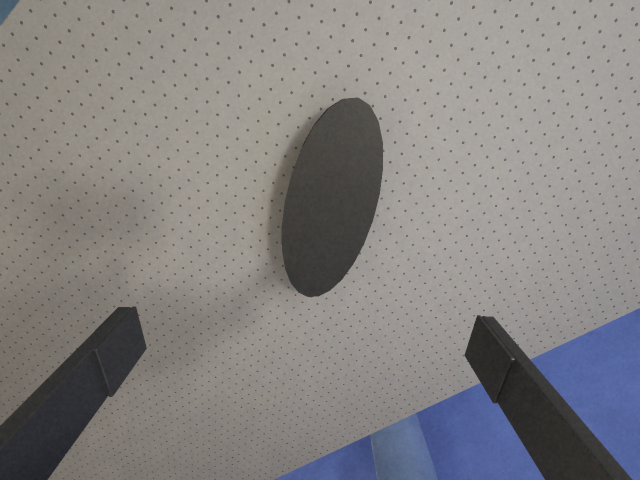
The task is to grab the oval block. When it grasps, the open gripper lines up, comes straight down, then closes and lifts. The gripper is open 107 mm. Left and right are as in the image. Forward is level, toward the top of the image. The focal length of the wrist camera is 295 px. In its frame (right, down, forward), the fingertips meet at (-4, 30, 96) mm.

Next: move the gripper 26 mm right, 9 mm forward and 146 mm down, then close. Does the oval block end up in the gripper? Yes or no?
Yes
